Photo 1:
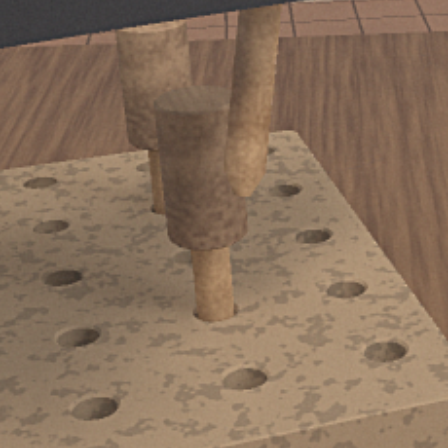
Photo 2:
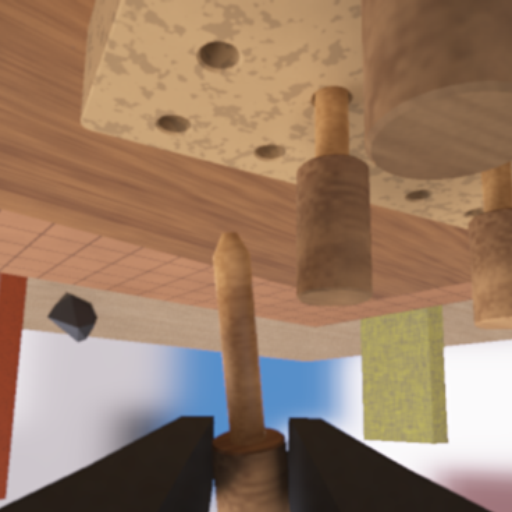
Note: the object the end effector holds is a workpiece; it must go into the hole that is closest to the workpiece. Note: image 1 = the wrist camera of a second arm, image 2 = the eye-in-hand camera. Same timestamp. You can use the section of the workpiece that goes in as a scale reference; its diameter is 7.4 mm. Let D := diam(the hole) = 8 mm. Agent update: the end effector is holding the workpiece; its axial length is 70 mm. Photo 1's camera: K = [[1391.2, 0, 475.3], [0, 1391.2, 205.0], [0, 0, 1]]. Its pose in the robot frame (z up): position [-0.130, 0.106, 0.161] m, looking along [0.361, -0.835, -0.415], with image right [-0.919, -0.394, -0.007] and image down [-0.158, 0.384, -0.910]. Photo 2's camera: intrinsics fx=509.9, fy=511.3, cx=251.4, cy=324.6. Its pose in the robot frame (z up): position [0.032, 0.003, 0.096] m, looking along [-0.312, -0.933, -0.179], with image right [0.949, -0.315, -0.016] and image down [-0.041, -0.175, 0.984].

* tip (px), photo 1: x=242, y=195
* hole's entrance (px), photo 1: x=244, y=376
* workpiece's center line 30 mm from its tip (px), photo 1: x=258, y=26
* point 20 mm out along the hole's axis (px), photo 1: x=236, y=280
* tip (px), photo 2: x=229, y=232
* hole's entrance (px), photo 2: x=219, y=58
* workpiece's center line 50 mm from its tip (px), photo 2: x=251, y=477
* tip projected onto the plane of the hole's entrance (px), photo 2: x=233, y=74
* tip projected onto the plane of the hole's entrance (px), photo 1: x=256, y=361
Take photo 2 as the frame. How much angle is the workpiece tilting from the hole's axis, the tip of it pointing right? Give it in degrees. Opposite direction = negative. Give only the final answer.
-6.9
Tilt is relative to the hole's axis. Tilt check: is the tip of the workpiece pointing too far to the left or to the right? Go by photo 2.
left
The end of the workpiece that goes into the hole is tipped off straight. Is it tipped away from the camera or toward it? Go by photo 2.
toward
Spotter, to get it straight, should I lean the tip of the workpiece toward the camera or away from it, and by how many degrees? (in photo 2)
Away from the camera, 17.1°
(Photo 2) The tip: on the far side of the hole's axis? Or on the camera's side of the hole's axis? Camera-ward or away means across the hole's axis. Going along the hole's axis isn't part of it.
far side
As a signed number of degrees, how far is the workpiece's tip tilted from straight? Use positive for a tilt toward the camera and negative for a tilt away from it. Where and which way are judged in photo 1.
+15.4°
